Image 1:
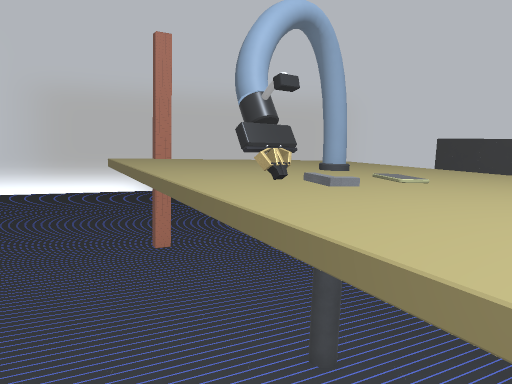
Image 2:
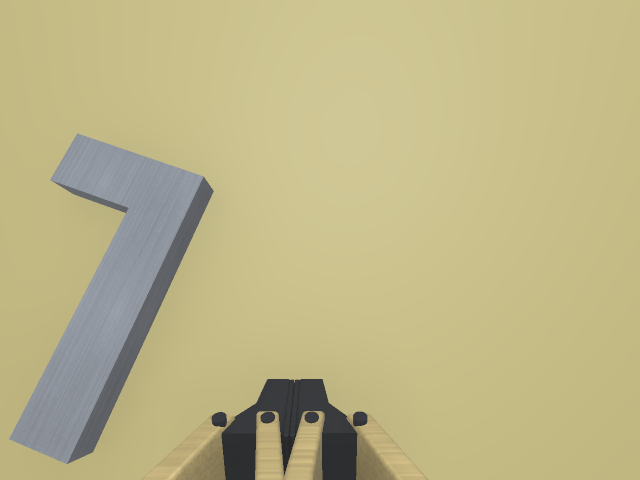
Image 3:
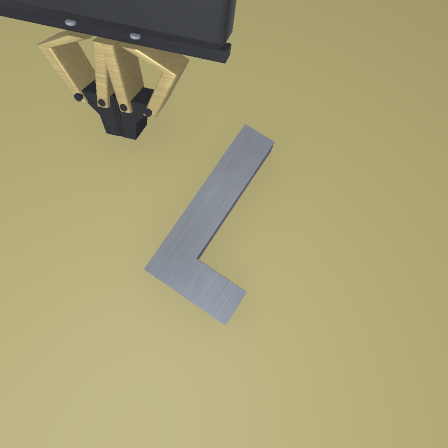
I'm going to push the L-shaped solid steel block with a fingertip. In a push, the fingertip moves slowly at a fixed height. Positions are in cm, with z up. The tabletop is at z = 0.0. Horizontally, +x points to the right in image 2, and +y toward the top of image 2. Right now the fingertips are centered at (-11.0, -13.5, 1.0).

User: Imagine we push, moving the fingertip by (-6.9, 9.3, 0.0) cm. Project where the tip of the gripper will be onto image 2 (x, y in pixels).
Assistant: (141, 173)

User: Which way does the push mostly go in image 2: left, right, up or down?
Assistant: up

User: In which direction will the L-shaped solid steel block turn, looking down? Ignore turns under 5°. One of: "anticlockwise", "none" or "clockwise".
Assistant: anticlockwise
